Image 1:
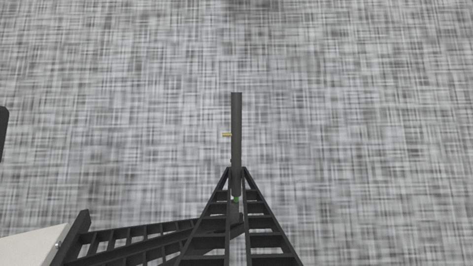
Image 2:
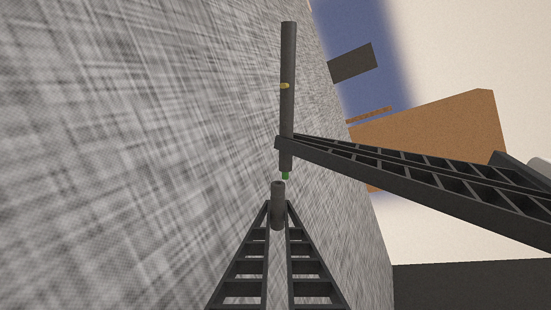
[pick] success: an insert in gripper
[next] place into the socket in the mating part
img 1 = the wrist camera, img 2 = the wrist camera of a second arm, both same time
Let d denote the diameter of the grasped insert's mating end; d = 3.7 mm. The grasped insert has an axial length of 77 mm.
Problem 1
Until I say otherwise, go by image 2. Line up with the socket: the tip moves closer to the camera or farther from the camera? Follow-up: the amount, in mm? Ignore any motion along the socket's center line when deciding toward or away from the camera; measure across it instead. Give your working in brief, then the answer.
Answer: Image 2: tip at (285, 178), socket at (277, 183)
Image 1: tip at (236, 201), socket at (233, 201)
Let g be the gap along the axis, d the offset away from image 2's camera, and s the offset to the right in image 2
s ≈ 4.0 mm
In image 2 it looks 2.5 mm out along the axis: 0.92 g + 0.39 d - 0.01 s = 2.5
In image 1 it looks 1.8 mm across the axis (right is positive): 0.94 d + 0.34 s = 1.8
Solving: g = 2.6 mm, d = 0.5 mm
Answer: 0.5 mm closer
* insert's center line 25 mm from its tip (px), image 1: (236, 168)
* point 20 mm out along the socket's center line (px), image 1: (233, 176)
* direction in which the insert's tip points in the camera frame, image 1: [0.00, 0.98, 0.22]
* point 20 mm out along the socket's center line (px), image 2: (278, 147)
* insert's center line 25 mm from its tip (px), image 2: (286, 133)
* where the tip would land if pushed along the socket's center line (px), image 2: (285, 182)
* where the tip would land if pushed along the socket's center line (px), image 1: (236, 204)
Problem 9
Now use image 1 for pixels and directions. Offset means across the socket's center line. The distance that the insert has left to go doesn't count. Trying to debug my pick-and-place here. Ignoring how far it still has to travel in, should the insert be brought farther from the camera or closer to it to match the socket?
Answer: Farther
